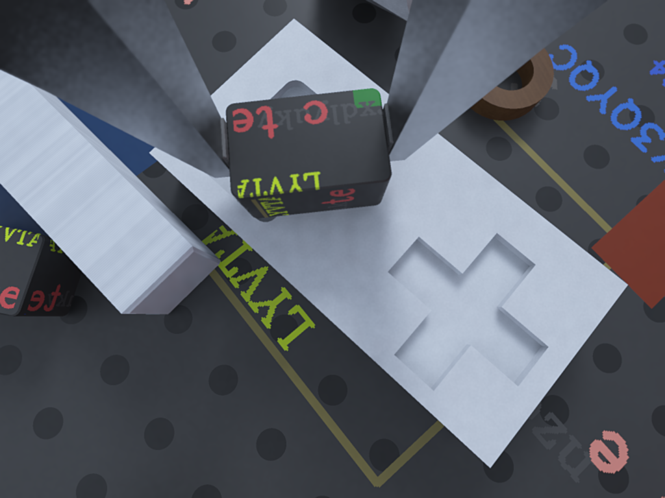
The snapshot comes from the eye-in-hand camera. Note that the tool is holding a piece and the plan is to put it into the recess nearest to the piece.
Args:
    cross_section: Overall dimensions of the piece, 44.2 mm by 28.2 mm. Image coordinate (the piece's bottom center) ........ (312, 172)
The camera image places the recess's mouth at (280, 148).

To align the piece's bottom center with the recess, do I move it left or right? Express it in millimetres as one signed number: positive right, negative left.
-8.9
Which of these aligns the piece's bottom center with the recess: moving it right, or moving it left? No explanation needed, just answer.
Left
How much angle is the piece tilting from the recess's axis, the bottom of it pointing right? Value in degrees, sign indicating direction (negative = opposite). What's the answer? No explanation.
1
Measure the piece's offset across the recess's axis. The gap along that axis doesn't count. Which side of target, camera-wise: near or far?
Near.
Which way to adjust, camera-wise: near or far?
Far.
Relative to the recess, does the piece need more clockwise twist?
No.
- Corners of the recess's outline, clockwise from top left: (199, 166), (294, 75), (360, 130), (266, 227)
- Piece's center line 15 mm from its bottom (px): (309, 153)
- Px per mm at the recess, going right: 2.9
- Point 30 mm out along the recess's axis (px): (265, 96)
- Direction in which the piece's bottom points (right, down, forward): [0.02, 0.17, 0.99]
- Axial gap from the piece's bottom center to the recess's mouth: 2.1 mm
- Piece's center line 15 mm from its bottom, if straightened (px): (310, 152)
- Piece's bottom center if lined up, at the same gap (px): (280, 145)
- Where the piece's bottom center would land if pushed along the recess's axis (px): (313, 174)
